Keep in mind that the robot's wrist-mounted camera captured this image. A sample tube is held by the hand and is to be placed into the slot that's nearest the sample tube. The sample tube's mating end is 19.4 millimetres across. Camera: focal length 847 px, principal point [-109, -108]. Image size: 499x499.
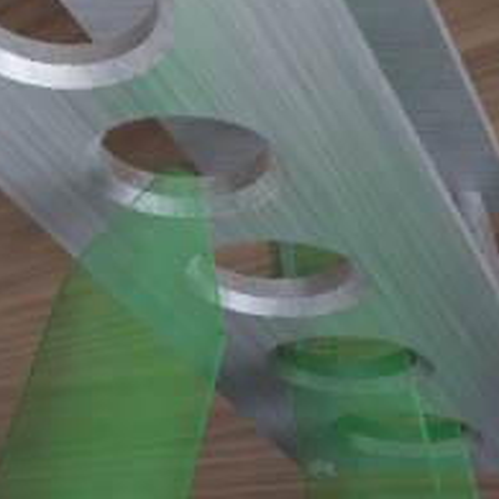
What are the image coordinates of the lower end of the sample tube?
[182, 176]
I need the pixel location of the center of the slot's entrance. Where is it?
[182, 170]
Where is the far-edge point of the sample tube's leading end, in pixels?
[183, 184]
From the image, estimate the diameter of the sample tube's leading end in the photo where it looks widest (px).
39 px
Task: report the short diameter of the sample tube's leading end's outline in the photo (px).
14 px
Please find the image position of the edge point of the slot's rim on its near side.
[179, 124]
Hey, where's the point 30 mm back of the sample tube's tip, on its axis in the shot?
[110, 410]
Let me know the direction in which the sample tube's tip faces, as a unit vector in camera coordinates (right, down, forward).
[0.46, -0.72, 0.52]
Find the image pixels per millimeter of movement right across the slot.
7.9
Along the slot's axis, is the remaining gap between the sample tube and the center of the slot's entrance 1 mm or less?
Yes
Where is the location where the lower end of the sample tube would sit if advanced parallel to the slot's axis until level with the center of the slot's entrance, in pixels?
[182, 170]
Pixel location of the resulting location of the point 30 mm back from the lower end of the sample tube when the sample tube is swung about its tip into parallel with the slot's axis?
[202, 431]
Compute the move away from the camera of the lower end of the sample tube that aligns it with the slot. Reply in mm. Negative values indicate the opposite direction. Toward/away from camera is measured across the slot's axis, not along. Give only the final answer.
0.0
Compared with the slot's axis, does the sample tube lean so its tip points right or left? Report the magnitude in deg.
Right, 19 deg
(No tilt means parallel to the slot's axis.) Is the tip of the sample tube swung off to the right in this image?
Yes.
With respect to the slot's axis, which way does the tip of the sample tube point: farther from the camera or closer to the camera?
Closer
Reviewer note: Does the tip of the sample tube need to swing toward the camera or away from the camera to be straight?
The tip needs to swing 5° away from the camera.
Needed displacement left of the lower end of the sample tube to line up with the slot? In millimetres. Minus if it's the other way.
-0.1
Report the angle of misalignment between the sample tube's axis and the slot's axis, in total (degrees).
20 deg
